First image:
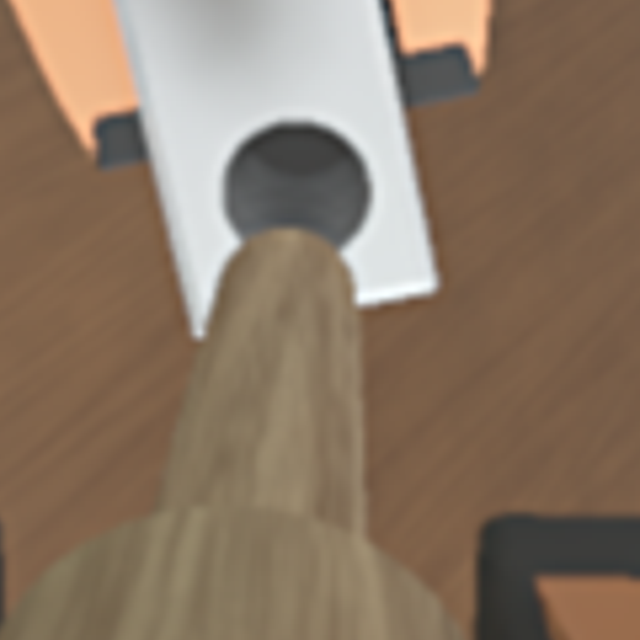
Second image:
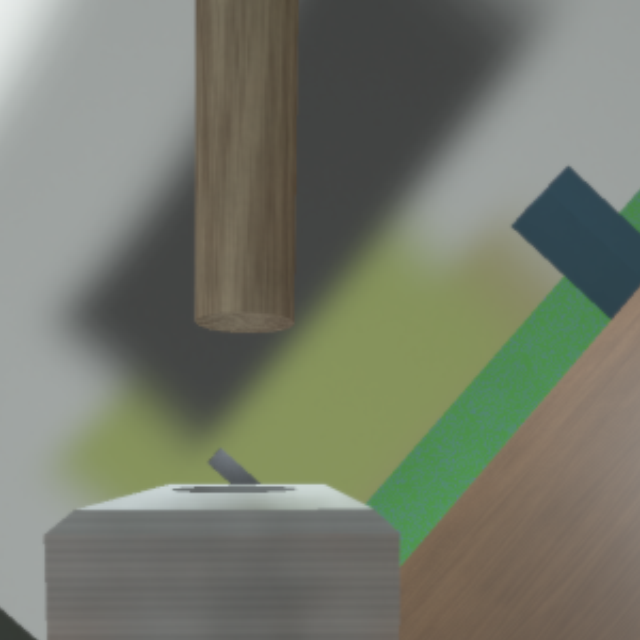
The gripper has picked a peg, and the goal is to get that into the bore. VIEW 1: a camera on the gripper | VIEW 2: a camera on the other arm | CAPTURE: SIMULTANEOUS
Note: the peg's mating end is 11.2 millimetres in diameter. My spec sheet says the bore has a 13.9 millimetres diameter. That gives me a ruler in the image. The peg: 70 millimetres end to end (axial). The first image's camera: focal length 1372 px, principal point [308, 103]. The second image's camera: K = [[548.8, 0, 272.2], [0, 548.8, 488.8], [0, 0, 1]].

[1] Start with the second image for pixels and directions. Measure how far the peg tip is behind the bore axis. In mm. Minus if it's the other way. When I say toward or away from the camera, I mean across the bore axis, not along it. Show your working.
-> The second image: tip at [245, 323], bore at [235, 489]
The first image: tip at [286, 297], bore at [296, 193]
Let g be the gap along the axis, d the offset away from the second image's camera, and s the offset to the right in the second image
s ≈ 1.2 mm
In the second image it looks 18.9 mm out along the axis: 1.0 g + 0.06 d = 18.9
In the first image it looks 8.2 mm out along the axis: 0.29 g + 0.91 d + 0.3 s = 8.2
Solving: g = 18.7 mm, d = 2.6 mm
Final answer: 2.6
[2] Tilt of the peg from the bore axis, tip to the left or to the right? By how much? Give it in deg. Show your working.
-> Tip at [245, 323]
30 mm back along its center line: [246, 42]
If it were straight, that would be at [243, 48]
The difference has a component of 3.1 px to the right
At about 9.11 px/mm, that's 3.1 / 9.11 = 0.3 mm
Its tail end leans asin(0.3 / 30) = 1° that way, so its tip points to the left
Final answer: 1 deg left
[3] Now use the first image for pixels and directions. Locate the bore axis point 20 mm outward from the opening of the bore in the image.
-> [292, 269]
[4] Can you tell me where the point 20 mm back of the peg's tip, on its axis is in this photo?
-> [273, 404]
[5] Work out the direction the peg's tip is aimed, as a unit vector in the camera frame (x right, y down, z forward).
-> [0.03, -0.20, 0.98]
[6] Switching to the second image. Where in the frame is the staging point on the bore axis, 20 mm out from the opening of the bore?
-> [233, 305]
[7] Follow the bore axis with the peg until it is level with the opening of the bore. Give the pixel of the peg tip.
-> [246, 487]
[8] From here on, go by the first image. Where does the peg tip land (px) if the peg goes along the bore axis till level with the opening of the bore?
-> [290, 222]
